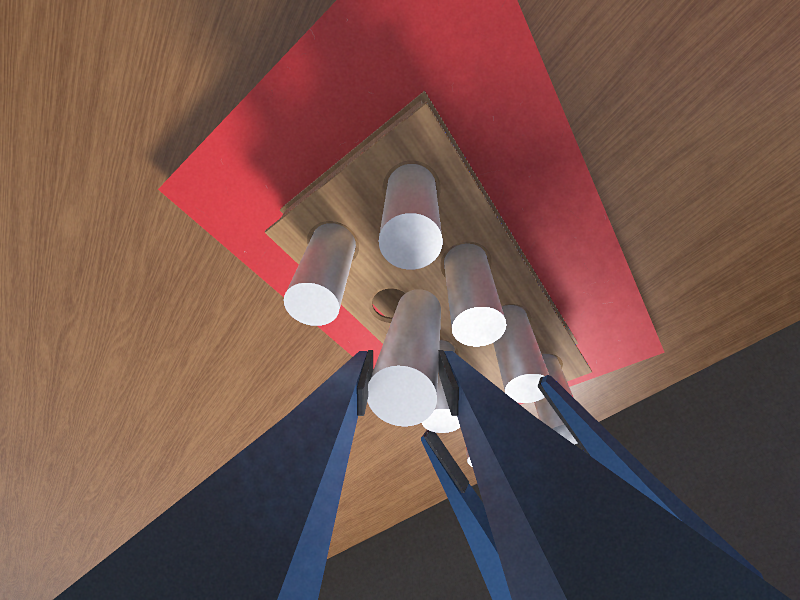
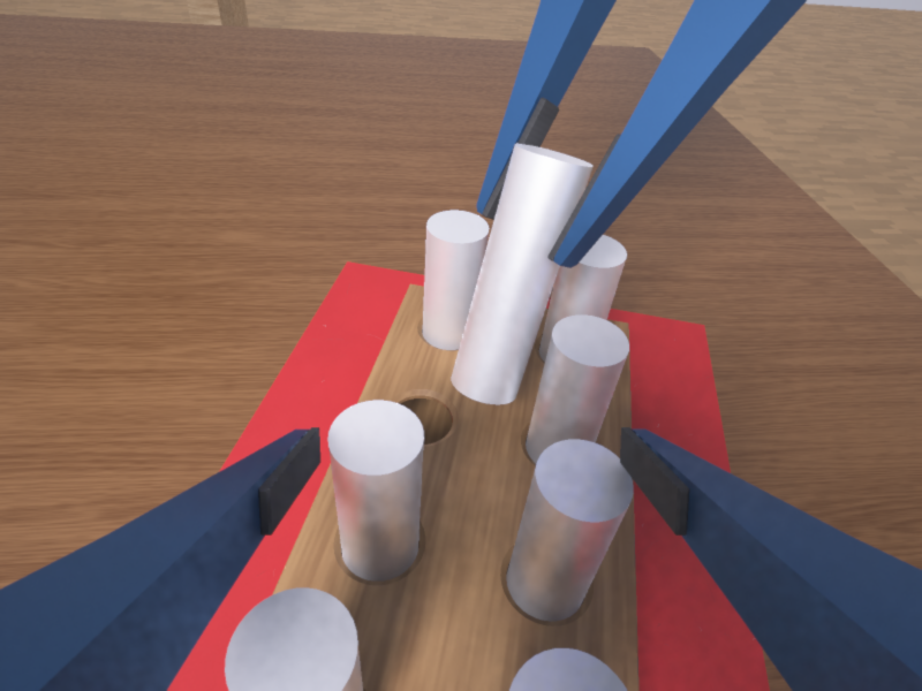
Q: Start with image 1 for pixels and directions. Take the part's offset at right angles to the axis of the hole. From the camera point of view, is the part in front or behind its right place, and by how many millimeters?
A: In front, 14.5 mm

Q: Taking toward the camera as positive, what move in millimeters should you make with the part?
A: -14.5 mm

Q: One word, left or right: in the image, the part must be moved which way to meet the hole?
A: left

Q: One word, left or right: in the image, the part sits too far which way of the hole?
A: right

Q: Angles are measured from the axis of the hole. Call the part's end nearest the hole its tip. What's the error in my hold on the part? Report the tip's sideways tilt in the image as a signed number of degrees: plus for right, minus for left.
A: 6°

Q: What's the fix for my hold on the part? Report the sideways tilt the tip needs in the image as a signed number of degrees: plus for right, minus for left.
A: -6°

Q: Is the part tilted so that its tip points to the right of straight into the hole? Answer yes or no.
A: yes

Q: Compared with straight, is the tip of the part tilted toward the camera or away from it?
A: The tip is tilted 18° away from the camera.

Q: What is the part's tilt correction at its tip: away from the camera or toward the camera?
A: The tip needs 18° toward the camera.

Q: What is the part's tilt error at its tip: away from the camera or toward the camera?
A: The tip is off by 18° away from the camera.
